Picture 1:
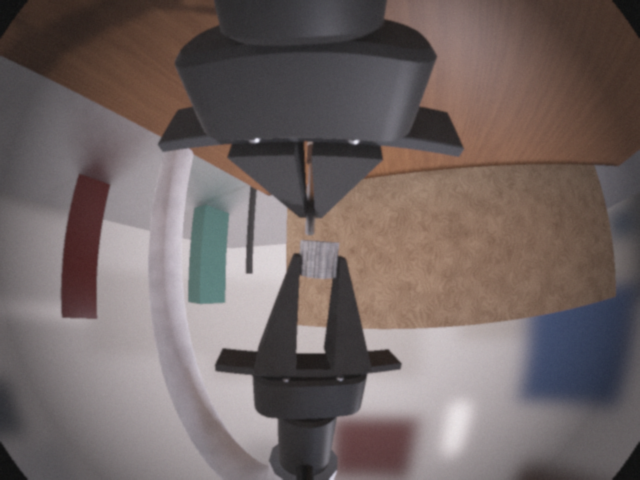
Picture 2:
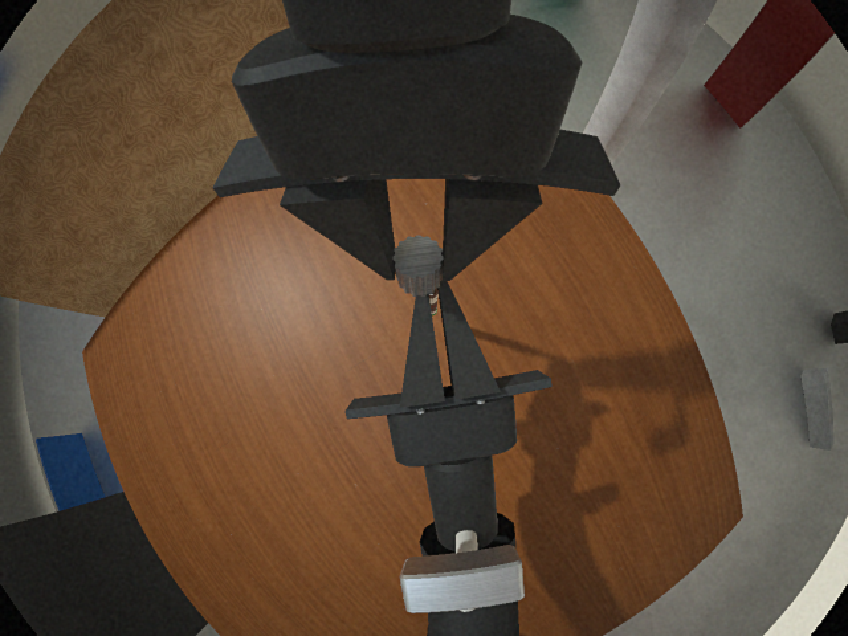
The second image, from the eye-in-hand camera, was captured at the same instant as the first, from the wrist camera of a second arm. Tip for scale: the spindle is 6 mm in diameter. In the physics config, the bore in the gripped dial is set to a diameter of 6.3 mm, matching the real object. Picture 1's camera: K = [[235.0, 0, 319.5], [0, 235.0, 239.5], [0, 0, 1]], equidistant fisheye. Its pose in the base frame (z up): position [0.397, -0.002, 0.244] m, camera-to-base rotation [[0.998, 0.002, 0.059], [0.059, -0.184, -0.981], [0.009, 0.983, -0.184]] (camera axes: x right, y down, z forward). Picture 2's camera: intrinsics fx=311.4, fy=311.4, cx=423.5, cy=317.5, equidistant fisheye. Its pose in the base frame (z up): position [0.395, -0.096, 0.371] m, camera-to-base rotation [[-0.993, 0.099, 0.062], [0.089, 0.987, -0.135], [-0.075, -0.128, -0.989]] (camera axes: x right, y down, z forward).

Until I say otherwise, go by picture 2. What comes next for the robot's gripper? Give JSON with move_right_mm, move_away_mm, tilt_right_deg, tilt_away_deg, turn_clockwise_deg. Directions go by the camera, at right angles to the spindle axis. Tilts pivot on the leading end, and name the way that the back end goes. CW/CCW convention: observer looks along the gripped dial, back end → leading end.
{"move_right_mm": 6.0, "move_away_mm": 6.3, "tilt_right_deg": -2, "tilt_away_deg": -12, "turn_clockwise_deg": 0}
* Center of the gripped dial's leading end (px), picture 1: (319, 241)
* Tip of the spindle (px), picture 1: (309, 235)
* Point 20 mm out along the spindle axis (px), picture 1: (308, 267)
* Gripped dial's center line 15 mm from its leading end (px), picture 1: (318, 266)
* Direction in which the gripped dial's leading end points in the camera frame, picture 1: [0.07, -1.00, -0.03]
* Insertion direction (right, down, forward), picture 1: [0.03, -0.98, 0.19]
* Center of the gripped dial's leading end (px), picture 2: (419, 276)
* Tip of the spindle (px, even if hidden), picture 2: (430, 266)
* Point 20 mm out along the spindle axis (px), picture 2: (429, 253)
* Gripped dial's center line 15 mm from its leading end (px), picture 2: (418, 261)
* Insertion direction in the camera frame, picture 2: [0.03, 0.13, 0.99]
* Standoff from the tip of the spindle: 4.7 mm
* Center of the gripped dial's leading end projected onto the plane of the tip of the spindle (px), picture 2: (419, 278)
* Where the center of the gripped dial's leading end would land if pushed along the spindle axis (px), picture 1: (320, 233)
